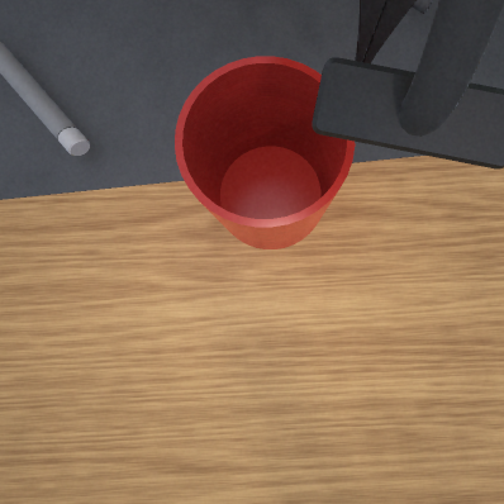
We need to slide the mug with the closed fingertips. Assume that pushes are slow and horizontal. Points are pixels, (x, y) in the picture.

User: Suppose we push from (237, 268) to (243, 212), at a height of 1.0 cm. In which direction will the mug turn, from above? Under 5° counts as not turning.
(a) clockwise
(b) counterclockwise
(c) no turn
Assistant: a
